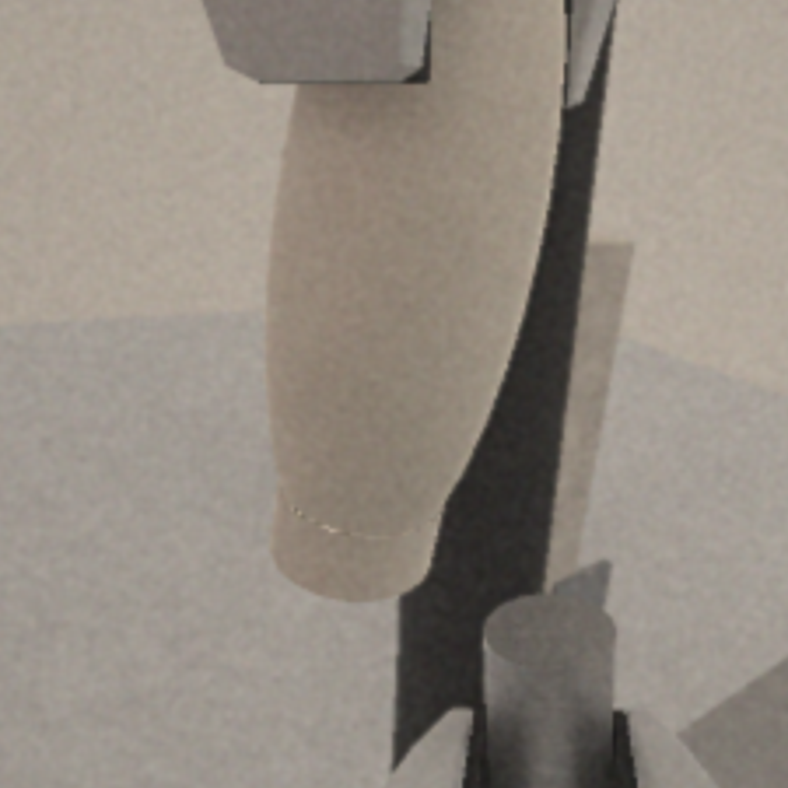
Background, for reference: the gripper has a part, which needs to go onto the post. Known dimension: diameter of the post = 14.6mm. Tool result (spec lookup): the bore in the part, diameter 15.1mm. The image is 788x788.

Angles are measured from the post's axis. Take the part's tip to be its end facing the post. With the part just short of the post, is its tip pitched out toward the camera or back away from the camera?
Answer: Back away from the camera
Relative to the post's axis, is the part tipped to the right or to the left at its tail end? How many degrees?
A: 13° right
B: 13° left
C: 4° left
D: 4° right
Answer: A
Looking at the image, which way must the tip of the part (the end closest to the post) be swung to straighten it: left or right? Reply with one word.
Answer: right
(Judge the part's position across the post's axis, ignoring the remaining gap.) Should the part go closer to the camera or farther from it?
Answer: Closer
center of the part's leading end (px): (351, 550)
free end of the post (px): (549, 628)
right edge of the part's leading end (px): (429, 560)
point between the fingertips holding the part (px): (425, 97)
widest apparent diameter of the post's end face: 132 px
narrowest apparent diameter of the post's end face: 75 px
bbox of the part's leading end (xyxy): [269, 504, 429, 604]
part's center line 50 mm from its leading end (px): (427, 131)
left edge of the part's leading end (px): (270, 541)
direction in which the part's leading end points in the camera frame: [-0.25, 0.85, 0.46]
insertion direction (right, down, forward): [0.00, 0.94, 0.35]
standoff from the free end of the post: 3.4 mm
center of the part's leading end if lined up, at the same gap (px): (549, 601)
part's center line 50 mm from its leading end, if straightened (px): (311, 109)
